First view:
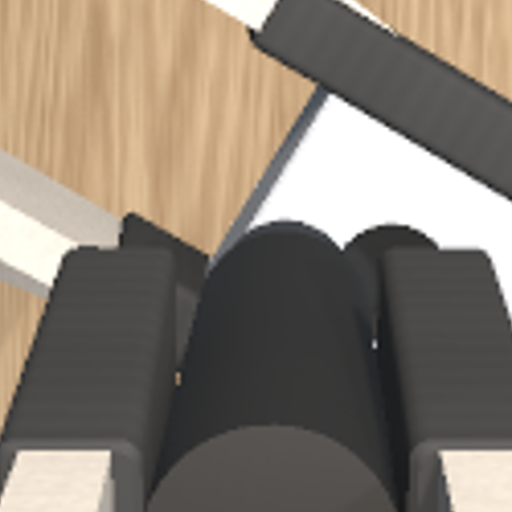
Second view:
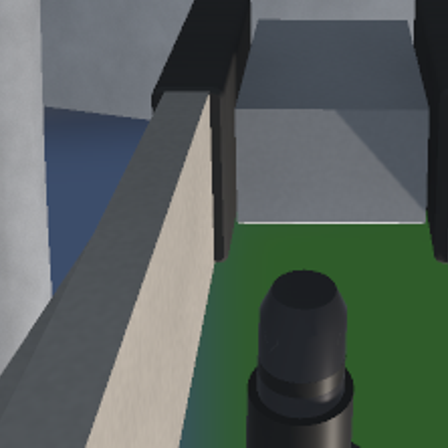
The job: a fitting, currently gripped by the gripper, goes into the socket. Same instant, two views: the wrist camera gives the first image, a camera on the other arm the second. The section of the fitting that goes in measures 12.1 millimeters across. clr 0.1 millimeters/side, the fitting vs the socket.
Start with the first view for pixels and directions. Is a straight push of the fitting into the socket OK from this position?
No. Swing the fitting's rear end 2.4 deg to the right, pivoting on its tip. Move the fitting 11 mm to the right and 4 mm toward the bottom of the picture. Then slide it straight in.
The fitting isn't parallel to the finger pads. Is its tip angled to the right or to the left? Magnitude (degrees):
right, 0.9 deg
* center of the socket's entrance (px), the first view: (390, 283)
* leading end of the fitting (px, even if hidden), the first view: (286, 276)
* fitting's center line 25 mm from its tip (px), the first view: (282, 348)
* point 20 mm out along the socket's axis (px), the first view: (410, 334)
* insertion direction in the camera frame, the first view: [-0.06, -0.08, 0.99]
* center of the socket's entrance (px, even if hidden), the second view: (324, 167)
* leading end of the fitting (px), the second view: (304, 288)
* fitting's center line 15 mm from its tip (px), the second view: (300, 386)
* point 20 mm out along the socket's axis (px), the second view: (324, 289)
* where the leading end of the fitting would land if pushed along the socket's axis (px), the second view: (303, 208)
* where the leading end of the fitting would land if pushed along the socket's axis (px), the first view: (282, 250)
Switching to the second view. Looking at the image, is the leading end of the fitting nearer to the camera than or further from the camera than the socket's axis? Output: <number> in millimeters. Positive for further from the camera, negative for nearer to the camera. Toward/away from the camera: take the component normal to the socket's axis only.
-11
